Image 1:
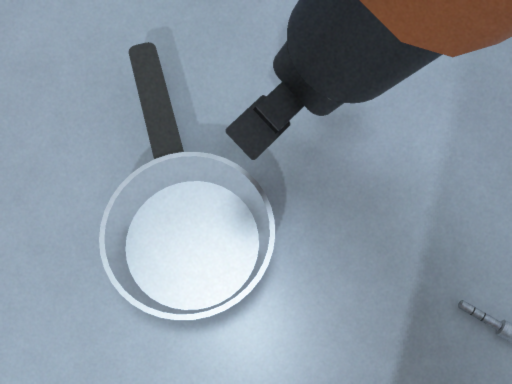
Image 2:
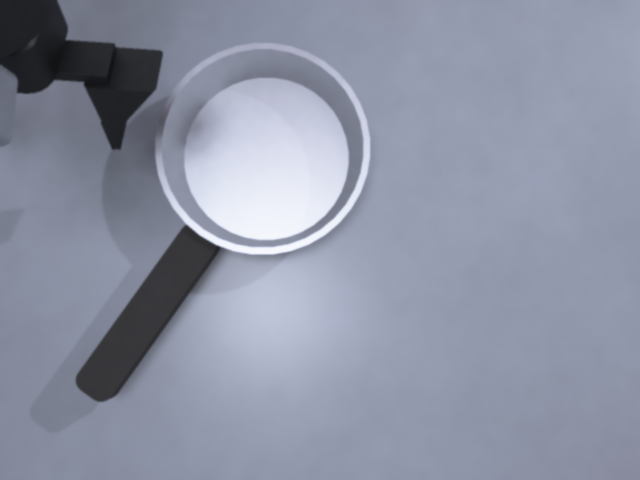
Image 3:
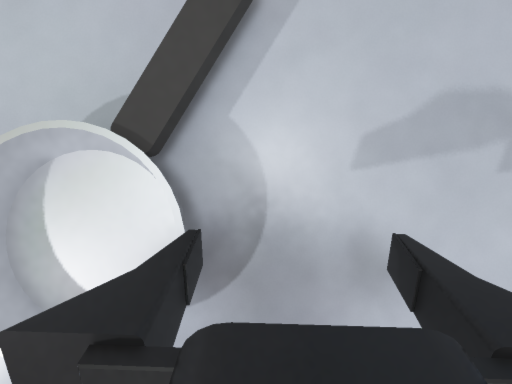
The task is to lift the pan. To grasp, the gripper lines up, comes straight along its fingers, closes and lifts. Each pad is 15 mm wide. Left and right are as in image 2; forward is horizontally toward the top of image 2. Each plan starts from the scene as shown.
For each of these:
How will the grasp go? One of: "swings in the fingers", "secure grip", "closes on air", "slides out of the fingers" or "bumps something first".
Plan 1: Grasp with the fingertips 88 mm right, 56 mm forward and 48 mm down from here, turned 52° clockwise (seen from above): swings in the fingers
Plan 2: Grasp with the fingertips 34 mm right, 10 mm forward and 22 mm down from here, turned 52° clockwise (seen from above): closes on air
